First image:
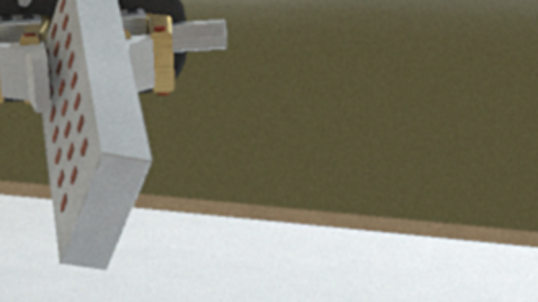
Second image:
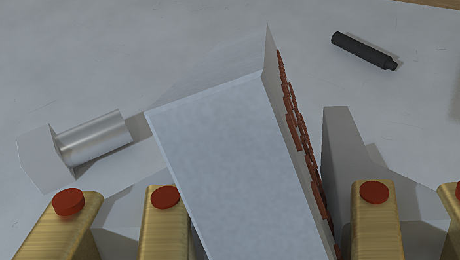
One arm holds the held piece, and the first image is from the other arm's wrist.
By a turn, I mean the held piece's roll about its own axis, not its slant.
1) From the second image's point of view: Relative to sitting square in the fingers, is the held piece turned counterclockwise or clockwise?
Counterclockwise

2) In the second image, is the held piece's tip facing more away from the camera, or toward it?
Away

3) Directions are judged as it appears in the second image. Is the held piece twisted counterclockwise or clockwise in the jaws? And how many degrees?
Counterclockwise, 18°

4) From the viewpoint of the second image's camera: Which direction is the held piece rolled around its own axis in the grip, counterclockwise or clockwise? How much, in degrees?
Counterclockwise, 18°
